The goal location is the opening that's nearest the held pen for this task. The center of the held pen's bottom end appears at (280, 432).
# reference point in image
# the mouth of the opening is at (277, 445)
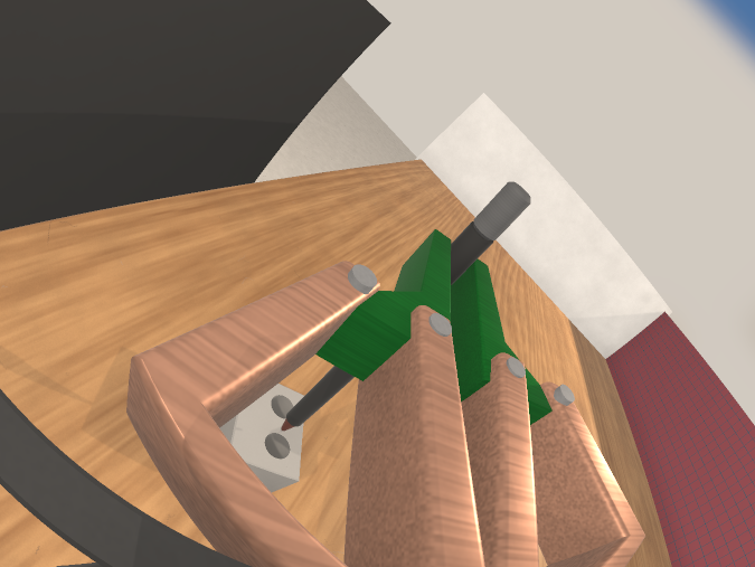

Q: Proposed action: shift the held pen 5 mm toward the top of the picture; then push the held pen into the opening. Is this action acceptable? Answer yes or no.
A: No. That move goes the wrong way. Swing the held pen's back end 4° toward the bottom of the picture and 6° further from the camera, pivoting on its leading end. Shift the held pen 5 mm toward the bottom of the picture. Then push it straight in.
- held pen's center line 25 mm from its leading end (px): (300, 413)
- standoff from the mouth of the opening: 8 mm
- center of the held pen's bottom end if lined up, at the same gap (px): (285, 441)
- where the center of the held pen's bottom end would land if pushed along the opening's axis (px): (272, 436)
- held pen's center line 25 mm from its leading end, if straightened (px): (307, 413)
